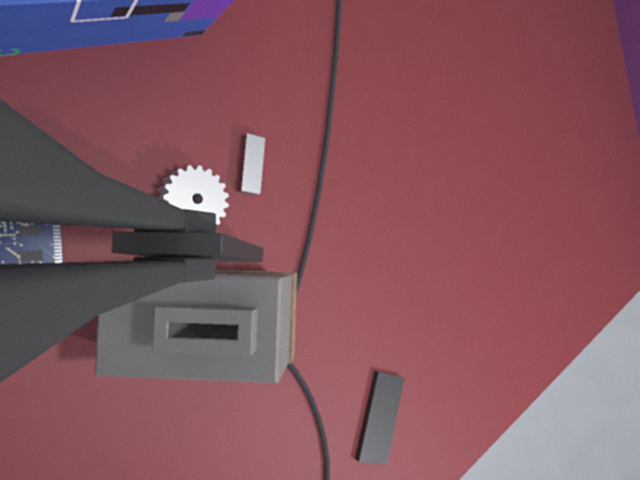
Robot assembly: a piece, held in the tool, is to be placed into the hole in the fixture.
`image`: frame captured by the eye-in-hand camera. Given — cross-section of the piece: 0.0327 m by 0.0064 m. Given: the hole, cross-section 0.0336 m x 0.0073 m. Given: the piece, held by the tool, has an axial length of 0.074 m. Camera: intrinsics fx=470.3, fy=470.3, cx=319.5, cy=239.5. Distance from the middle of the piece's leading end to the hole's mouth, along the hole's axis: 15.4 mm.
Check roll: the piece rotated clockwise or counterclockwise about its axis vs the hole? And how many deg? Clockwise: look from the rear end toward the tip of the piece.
Counterclockwise, 1 degree

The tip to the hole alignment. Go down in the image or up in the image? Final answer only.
Down

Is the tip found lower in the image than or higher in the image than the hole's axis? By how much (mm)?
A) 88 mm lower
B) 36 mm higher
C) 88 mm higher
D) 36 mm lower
B

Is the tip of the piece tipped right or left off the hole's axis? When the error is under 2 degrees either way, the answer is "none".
none

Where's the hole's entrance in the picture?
[202, 331]

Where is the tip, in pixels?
[227, 254]

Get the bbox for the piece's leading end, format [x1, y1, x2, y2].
[190, 246, 263, 261]

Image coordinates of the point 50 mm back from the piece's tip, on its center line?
[192, 247]

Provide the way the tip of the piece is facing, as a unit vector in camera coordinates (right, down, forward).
[0.04, 0.07, 1.00]

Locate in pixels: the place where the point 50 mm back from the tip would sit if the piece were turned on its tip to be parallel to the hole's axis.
[193, 250]

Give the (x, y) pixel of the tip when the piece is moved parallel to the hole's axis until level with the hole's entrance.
[234, 255]
